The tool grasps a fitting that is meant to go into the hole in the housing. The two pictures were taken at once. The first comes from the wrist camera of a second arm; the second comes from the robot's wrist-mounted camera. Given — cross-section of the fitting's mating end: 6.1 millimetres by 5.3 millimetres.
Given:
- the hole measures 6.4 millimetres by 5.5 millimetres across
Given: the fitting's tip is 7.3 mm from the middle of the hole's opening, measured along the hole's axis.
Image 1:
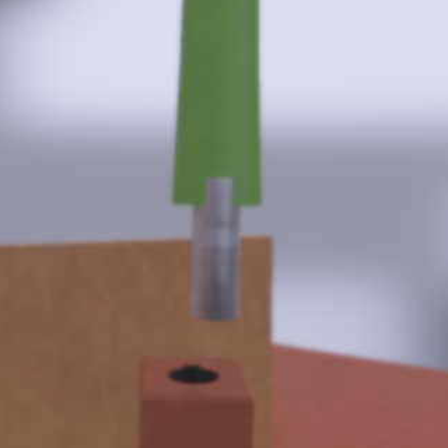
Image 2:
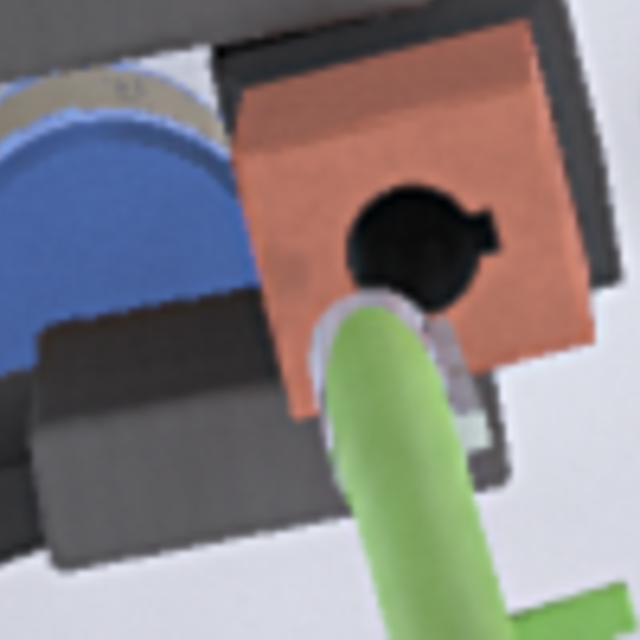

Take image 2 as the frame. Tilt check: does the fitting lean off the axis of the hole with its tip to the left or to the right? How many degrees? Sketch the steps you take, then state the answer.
Tip at [371, 353]
30 mm back along its center line: [432, 571]
If it were straight, that would be at [353, 596]
The difference has a component of 79.0 px to the right
At about 29.11 px/mm, that's 79.0 / 29.11 = 2.7 mm
Its rear end leans asin(2.7 / 30) = 5° that way, so its tip points to the left
Answer: Left, 5°
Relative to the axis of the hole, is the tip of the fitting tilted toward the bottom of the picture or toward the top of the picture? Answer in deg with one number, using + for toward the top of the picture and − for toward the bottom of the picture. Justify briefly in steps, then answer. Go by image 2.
Tip at [371, 353]
30 mm back along its center line: [432, 571]
If it were straight, that would be at [353, 596]
The difference has a component of 23.4 px toward the top of the picture
At about 29.34 px/mm, that's 23.4 / 29.34 = 0.8 mm
Its rear end leans asin(0.8 / 30) = 2° that way, so its tip points toward the bottom of the picture
Answer: -2
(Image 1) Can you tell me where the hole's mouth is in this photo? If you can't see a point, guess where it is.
[193, 375]
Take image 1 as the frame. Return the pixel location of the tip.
[214, 317]
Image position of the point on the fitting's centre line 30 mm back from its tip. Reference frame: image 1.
[219, 42]
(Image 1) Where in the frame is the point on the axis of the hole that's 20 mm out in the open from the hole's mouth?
[199, 199]
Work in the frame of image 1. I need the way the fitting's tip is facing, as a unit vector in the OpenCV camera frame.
[-0.02, 1.00, -0.01]
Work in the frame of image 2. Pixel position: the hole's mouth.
[413, 251]
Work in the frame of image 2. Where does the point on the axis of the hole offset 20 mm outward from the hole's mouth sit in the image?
[407, 382]
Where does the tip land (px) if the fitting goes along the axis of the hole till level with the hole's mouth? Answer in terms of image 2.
[374, 306]
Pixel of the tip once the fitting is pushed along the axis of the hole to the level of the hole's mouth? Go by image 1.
[212, 382]
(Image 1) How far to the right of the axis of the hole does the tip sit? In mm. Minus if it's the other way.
2.1
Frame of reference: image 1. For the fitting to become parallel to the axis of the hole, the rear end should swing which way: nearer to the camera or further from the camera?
Nearer
